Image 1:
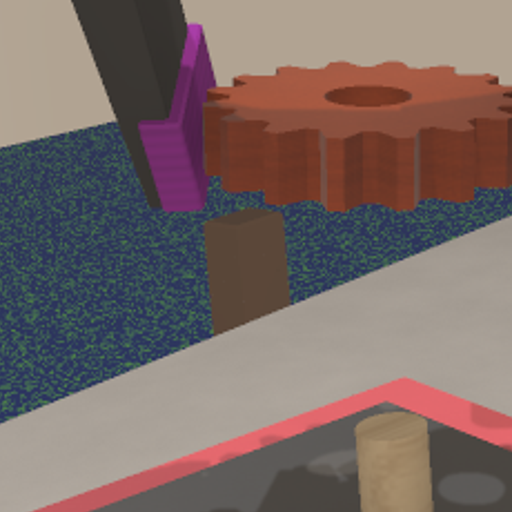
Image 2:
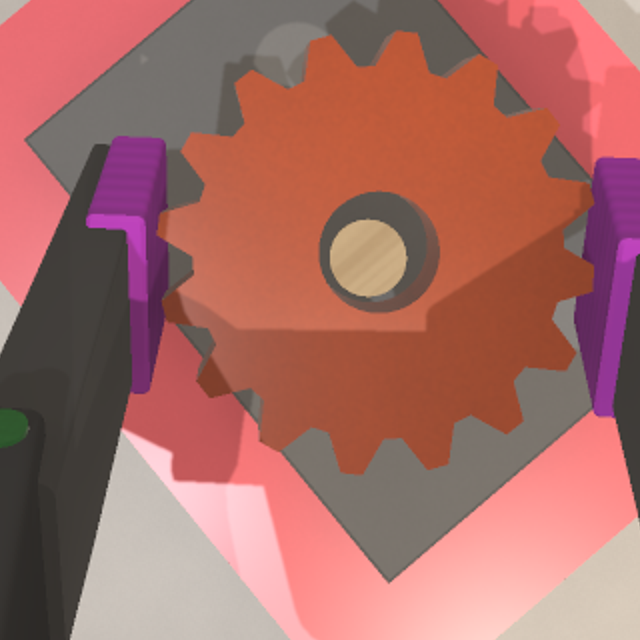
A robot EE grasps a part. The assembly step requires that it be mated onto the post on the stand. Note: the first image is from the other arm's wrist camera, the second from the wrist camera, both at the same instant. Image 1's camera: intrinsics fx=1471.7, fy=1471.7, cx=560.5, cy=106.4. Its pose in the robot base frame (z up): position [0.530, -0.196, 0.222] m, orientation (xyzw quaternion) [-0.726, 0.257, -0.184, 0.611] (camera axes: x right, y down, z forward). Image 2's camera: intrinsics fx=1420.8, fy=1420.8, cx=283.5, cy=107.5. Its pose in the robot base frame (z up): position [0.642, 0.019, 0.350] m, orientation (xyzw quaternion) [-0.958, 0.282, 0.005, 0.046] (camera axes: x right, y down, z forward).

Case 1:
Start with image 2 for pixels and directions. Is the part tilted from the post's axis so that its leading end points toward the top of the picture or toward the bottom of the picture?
up
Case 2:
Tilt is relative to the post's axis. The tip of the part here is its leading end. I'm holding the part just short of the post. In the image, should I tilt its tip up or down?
Down
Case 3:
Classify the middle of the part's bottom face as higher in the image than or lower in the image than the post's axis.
higher
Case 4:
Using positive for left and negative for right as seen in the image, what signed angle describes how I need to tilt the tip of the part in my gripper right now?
-4.0°
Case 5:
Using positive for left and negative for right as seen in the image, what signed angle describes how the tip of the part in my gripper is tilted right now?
4.0°
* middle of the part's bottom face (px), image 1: (368, 162)
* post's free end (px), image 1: (391, 426)
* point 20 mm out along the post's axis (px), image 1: (383, 313)
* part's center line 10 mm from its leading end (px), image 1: (368, 103)
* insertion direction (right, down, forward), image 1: [0.05, 0.98, 0.19]
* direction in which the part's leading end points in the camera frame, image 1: [-0.03, 0.97, 0.24]
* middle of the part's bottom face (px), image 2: (370, 245)
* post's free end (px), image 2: (368, 257)
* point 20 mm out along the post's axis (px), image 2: (371, 260)
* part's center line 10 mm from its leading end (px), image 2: (378, 251)
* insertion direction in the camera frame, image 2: [0.03, 0.08, 1.00]
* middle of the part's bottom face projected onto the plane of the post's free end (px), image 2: (363, 241)
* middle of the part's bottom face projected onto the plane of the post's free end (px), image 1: (387, 420)
